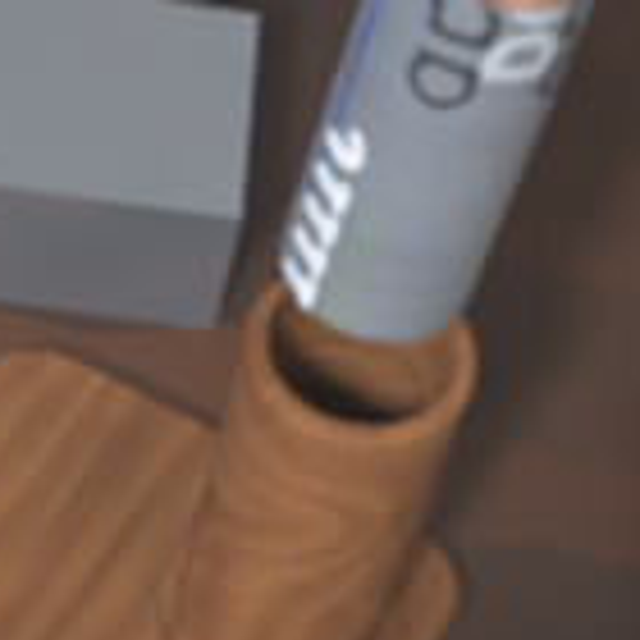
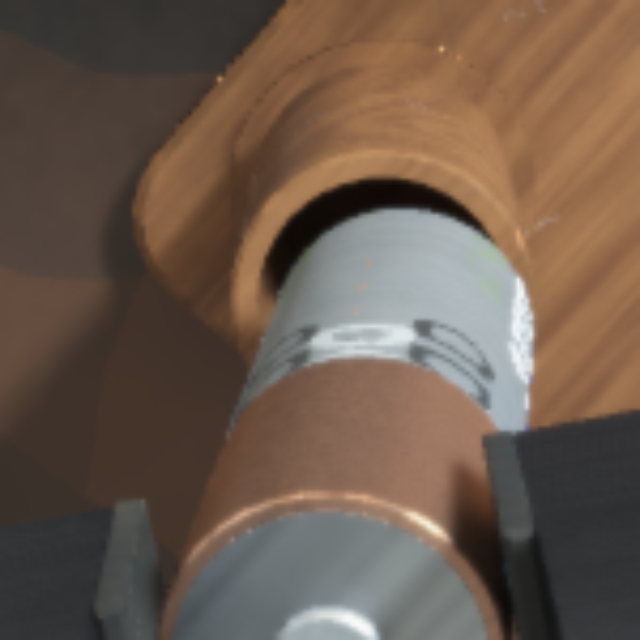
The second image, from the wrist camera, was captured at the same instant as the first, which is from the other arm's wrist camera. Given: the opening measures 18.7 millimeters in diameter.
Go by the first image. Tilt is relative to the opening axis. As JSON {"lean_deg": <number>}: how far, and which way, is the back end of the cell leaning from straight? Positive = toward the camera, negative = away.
{"lean_deg": -3}

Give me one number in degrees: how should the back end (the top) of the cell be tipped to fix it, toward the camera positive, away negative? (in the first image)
+3°

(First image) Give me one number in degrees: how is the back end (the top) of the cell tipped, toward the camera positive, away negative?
-3°

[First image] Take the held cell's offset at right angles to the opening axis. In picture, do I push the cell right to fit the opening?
Yes

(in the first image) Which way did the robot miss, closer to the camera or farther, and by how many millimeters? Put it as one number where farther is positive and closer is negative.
-1.0 mm

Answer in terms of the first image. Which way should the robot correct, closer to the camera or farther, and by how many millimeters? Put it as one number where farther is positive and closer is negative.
+1.0 mm

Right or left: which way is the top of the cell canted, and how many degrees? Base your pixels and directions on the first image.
Right, 2 degrees

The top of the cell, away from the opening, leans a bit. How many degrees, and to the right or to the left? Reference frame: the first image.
2° to the right

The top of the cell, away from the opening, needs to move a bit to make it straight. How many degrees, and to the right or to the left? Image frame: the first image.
2° to the left
